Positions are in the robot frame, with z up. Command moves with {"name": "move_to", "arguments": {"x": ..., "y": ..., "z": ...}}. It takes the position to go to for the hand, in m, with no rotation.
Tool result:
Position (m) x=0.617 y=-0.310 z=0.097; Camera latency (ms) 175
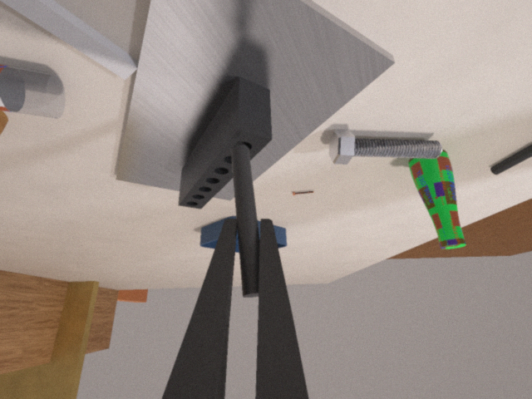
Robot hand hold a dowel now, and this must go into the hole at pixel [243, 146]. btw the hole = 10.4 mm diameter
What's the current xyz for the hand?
x=0.617 y=-0.310 z=0.097
